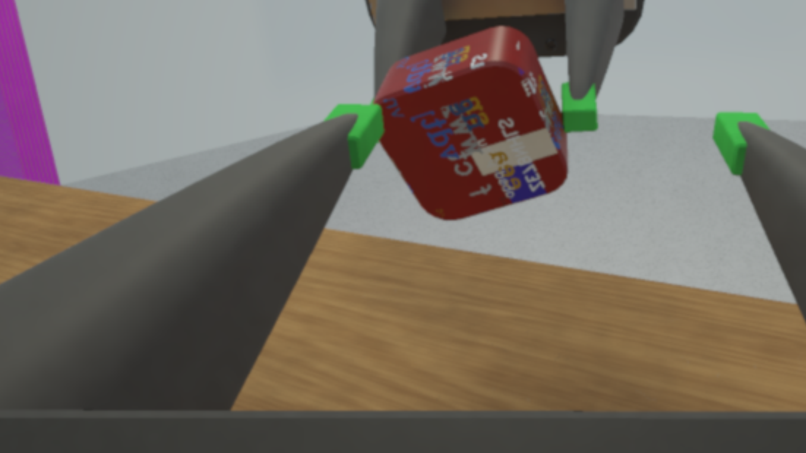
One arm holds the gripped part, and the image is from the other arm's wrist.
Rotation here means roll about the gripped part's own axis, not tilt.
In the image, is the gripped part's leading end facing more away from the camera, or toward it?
toward

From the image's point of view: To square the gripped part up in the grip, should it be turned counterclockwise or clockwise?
clockwise

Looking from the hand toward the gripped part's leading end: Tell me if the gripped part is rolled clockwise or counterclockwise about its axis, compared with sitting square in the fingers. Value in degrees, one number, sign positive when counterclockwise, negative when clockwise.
-16

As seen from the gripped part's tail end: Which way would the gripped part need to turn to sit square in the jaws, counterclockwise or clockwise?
counterclockwise
